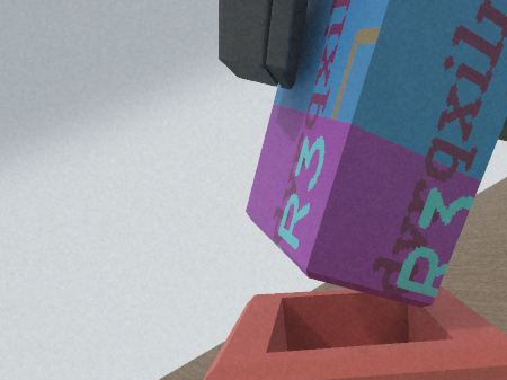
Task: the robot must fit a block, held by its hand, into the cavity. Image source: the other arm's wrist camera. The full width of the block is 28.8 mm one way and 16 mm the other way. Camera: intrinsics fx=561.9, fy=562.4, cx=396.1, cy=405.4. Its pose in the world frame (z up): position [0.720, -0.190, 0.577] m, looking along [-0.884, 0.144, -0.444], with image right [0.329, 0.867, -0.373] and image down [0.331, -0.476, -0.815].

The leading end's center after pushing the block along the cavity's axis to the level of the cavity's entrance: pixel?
(332, 315)
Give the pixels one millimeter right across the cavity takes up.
7.4
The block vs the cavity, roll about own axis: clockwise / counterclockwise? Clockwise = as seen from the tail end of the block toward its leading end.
counterclockwise
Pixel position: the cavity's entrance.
(351, 314)
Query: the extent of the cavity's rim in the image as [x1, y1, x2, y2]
[266, 289, 454, 352]
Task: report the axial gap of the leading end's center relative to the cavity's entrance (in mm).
7.3 mm
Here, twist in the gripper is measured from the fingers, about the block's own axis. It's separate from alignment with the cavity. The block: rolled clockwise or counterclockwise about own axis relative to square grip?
counterclockwise
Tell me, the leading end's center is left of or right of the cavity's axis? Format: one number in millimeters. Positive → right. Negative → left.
-2.6
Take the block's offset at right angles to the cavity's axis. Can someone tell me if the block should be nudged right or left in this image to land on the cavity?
It should be nudged right.
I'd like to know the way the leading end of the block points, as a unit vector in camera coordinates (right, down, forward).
[-0.35, 0.87, 0.35]
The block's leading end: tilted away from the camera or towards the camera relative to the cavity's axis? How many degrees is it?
away, 3.0°
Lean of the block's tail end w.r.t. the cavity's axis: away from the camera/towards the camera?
towards
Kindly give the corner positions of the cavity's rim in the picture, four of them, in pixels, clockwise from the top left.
(281, 297), (407, 289), (454, 339), (266, 352)
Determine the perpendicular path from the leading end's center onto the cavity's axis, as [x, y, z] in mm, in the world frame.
[0.6, 2.4, -0.9]
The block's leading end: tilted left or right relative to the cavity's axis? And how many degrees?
left, 22.4°
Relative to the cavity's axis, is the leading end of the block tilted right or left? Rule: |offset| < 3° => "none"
left
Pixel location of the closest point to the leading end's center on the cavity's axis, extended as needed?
(348, 258)
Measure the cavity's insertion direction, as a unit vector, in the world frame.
[0.00, -0.36, -0.93]
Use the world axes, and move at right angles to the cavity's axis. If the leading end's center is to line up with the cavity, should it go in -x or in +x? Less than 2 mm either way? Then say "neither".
neither
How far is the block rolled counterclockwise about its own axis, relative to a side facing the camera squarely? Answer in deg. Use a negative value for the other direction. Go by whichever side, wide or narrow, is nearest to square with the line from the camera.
22.9
